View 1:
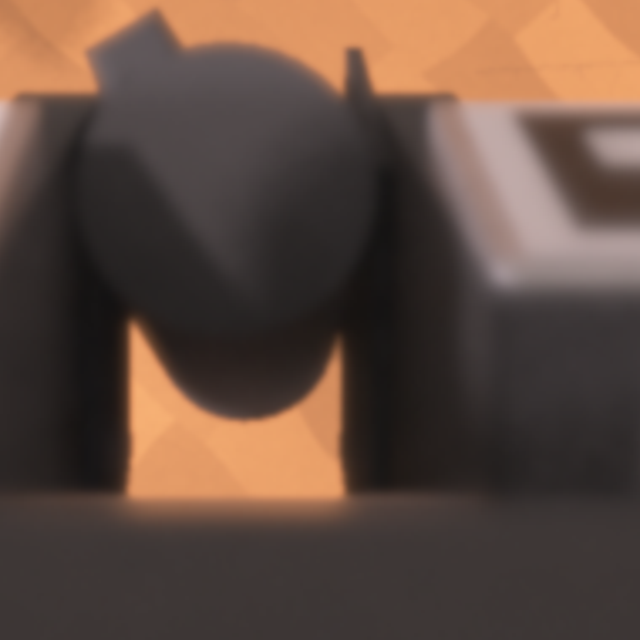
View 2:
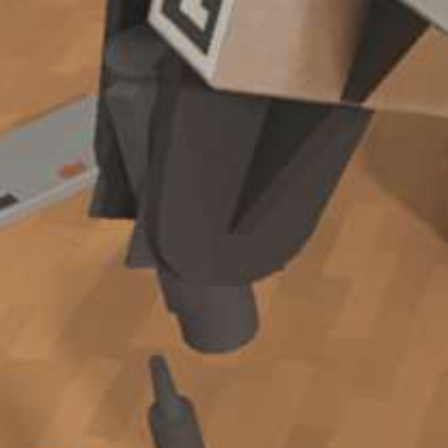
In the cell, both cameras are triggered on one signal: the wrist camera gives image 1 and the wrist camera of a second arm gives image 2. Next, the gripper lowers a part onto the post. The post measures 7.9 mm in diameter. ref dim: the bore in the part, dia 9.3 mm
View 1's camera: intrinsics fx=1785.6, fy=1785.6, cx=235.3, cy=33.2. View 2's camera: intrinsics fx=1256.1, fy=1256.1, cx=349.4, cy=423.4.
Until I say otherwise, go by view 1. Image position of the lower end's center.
(245, 329)

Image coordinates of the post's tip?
(237, 166)

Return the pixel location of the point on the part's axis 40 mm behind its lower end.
(229, 216)

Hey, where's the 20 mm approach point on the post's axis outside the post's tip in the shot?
(238, 102)

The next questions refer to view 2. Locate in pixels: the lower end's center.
(221, 327)

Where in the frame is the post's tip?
(156, 360)

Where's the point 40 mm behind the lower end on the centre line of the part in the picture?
(163, 95)

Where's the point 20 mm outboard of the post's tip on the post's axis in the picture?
(127, 251)

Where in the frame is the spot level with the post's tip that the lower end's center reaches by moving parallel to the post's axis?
(221, 329)

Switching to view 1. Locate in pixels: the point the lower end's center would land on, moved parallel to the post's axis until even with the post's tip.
(245, 330)

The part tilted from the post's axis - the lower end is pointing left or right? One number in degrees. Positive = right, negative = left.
1

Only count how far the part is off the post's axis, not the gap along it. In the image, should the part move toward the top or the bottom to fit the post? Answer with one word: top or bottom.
top

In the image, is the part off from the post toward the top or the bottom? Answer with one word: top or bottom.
bottom

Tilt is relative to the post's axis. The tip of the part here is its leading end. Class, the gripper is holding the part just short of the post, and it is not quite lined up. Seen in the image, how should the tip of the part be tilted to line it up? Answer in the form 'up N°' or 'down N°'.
up 2°

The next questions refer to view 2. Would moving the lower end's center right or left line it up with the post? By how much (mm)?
left, 10 mm

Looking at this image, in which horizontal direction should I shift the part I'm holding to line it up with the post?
To the left.

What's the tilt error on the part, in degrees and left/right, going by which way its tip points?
2° right
